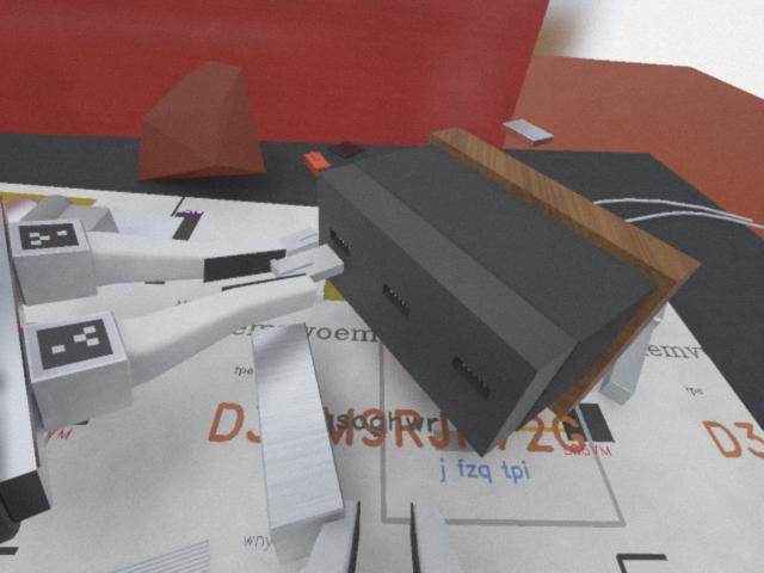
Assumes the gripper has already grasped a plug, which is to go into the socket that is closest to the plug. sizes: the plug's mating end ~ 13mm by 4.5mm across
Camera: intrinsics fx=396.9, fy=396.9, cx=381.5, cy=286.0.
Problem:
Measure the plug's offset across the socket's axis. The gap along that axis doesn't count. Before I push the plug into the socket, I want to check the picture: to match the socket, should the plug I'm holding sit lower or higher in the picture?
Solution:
higher

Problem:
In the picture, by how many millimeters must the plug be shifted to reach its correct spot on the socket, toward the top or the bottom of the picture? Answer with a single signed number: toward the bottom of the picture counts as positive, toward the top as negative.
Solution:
-4.7 mm

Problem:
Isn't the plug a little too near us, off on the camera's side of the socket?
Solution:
No
